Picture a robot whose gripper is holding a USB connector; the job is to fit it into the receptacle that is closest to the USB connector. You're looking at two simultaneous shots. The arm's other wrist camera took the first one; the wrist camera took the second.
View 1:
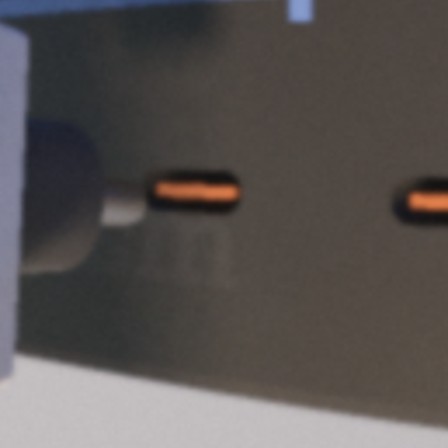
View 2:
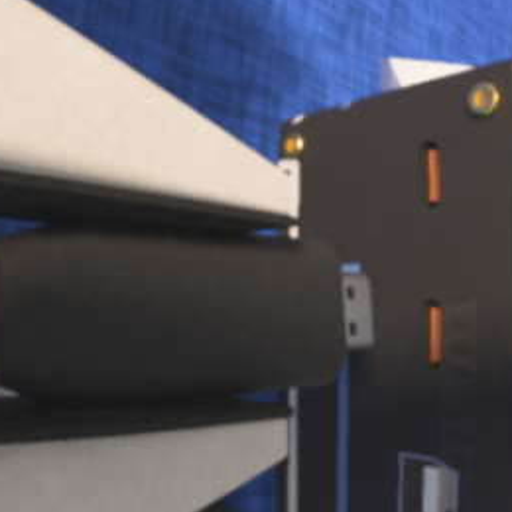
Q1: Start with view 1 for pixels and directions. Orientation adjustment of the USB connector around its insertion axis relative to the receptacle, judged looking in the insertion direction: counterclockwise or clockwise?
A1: clockwise
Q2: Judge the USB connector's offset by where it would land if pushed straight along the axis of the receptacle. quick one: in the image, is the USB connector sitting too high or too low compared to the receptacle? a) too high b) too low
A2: b
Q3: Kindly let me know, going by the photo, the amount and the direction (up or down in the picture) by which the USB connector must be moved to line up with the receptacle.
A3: Up, 1 mm
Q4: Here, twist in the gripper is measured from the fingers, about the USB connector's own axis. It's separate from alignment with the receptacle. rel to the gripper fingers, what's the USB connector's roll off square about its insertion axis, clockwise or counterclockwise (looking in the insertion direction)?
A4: counterclockwise
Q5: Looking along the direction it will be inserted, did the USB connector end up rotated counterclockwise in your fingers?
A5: Yes
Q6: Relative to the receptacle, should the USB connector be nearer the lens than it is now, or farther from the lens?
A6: Farther
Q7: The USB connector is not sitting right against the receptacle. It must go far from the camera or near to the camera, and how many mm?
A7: Far from the camera, by 3 mm.
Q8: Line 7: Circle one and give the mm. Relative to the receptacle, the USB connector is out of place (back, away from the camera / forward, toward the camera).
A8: Forward, toward the camera, 3 mm
